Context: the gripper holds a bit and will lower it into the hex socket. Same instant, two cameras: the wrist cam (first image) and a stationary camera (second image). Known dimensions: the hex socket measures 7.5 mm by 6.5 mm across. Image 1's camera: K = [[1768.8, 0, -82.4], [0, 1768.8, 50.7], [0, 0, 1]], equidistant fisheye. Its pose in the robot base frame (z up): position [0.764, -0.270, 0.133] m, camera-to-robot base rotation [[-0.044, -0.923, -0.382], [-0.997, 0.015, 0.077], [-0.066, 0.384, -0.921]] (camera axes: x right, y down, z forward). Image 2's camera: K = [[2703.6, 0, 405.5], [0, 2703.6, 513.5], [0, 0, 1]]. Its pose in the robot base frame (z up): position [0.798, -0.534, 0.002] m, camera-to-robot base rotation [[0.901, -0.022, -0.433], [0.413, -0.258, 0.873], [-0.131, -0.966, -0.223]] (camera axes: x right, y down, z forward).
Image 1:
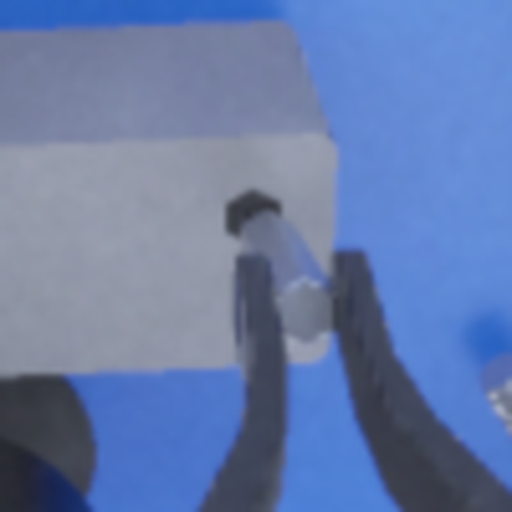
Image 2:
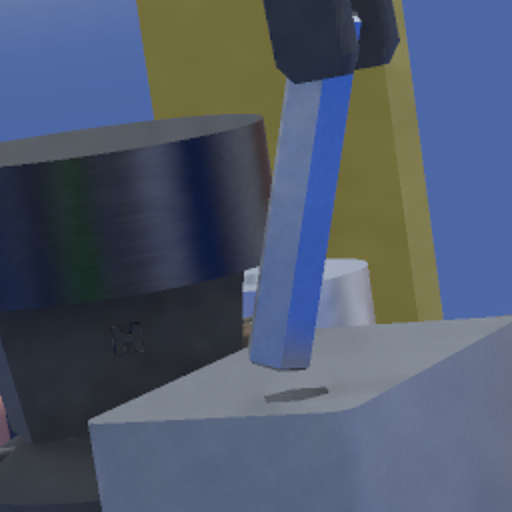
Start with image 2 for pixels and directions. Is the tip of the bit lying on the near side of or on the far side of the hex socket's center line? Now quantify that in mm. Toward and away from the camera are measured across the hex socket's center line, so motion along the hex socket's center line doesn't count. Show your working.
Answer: Image 2: tip at (277, 362), hex socket at (296, 394)
Image 1: tip at (266, 239), hex socket at (252, 217)
Let g be the gap along the axis, d the offset away from image 2's camera, and s the offset to the right in image 2
s ≈ -1.4 mm
In image 2 it looks 3.5 mm out along the axis: 0.98 g + 0.17 d = 3.5
In image 1 it looks 1.0 mm across the axis (right is positive): -0.96 d - 0.26 s = 1.0
Solving: g = 3.7 mm, d = -0.7 mm
=> 0.7 mm to the near side
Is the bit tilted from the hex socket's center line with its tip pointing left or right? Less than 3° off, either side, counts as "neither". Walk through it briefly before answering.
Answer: Tip at (277, 362)
20 mm back along its center line: (305, 172)
If it were straight, that would be at (249, 168)
The difference has a component of 54.6 px right
At about 9.96 px/mm, that's 54.6 / 9.96 = 5.5 mm
Its rear end leans asin(5.5 / 20) = 16° that way, so its tip points left
=> left
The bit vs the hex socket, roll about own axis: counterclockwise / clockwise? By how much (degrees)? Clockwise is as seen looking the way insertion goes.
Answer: 1° clockwise
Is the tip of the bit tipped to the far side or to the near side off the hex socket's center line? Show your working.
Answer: If it were straight, the bit would be seen about 81° from end-on
It's seen about 74° from end-on
Its rear end leans 81 - 74 = 7° to the near side, so its tip points to the far side
=> far side
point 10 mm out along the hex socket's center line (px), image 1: (261, 259)
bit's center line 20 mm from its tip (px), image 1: (285, 276)
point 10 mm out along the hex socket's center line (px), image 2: (282, 299)
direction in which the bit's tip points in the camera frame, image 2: [-0.15, 0.93, 0.33]
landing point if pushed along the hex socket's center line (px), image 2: (282, 397)
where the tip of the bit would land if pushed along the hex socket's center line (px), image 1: (263, 224)
